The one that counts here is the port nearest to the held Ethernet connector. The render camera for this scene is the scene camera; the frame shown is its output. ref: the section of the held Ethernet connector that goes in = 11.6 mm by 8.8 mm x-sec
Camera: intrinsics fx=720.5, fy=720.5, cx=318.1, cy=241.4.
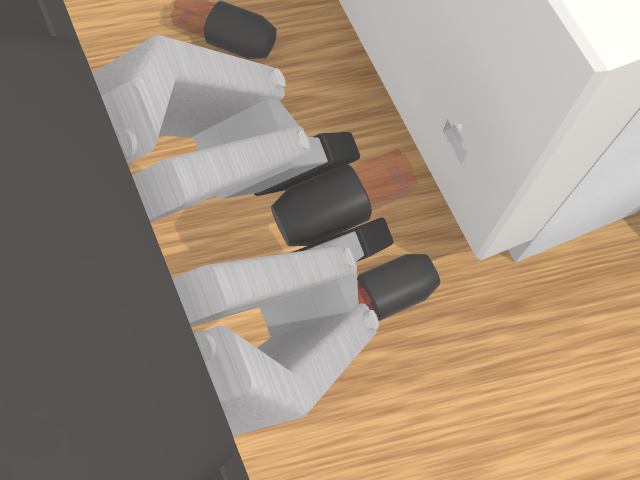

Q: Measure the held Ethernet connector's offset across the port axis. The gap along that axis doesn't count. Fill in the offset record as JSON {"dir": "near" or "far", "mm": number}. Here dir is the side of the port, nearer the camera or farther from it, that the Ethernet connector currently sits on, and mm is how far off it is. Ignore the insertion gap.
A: {"dir": "near", "mm": 4.5}
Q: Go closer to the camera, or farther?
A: Farther.
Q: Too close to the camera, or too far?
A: Too close.
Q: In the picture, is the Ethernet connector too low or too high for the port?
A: It's too low in the picture.
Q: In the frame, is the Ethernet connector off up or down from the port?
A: down
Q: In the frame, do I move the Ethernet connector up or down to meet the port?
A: up
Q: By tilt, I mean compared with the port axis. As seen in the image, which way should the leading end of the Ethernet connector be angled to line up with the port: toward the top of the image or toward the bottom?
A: bottom
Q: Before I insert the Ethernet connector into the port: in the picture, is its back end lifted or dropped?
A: Dropped
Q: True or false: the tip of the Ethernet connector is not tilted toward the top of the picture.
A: False
